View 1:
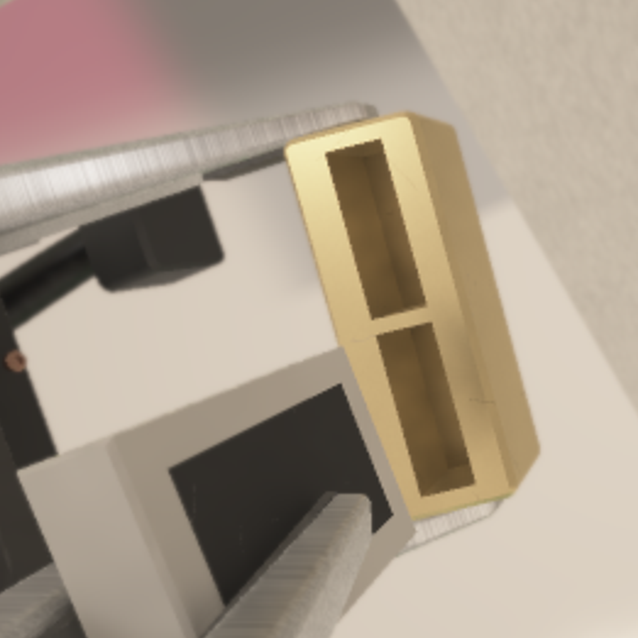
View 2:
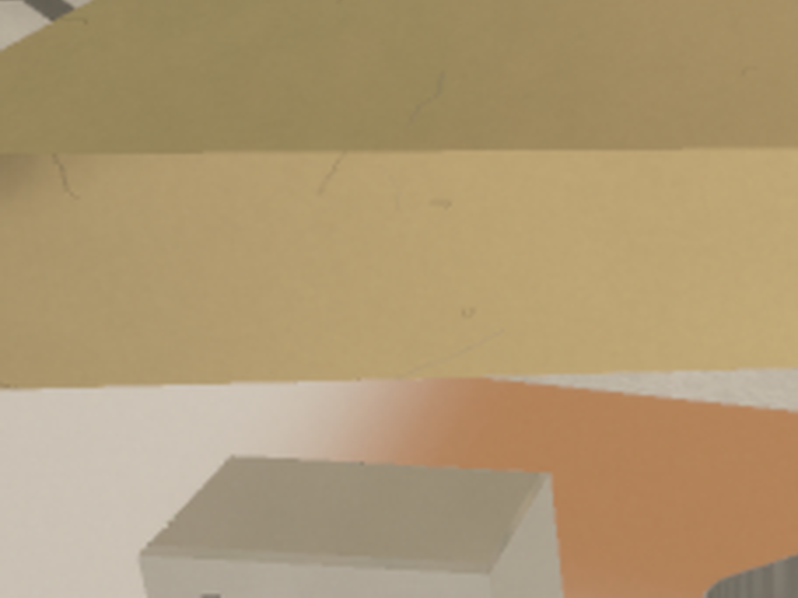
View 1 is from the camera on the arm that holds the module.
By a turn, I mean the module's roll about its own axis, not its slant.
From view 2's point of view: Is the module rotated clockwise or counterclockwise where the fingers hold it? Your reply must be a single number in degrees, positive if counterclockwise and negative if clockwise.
-21.4
